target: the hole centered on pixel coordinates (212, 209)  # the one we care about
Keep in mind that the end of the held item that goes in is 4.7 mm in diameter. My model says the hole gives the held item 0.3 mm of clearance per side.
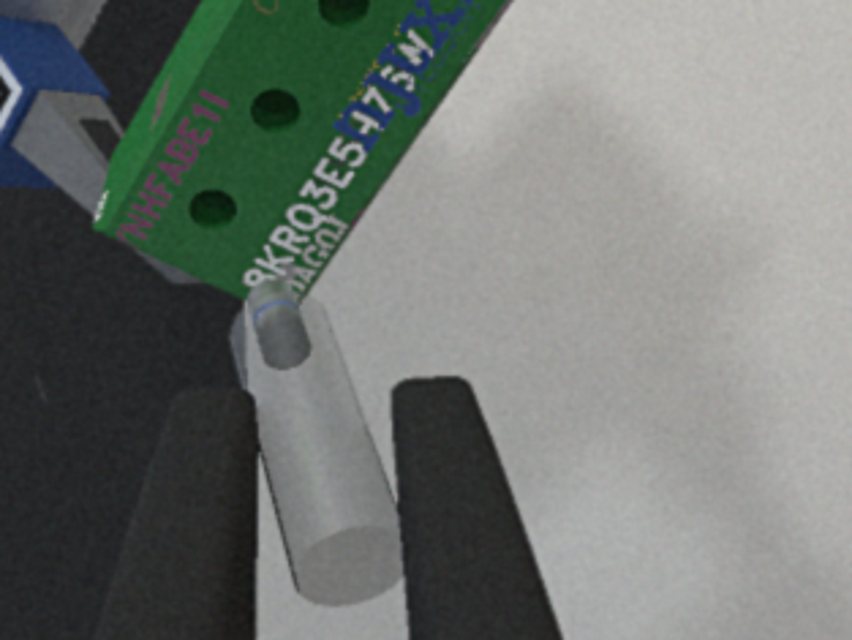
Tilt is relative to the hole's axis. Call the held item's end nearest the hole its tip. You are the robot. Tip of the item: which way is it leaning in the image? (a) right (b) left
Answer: b
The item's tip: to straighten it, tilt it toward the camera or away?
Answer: Away, by 5.8°.
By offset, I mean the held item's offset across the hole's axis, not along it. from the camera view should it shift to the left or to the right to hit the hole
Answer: to the left
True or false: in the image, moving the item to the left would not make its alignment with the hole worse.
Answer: True
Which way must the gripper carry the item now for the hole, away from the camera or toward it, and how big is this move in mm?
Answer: Away from the camera, 2.2 mm.
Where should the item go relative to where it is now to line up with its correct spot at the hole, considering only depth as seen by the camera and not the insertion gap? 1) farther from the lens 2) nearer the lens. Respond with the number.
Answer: 1
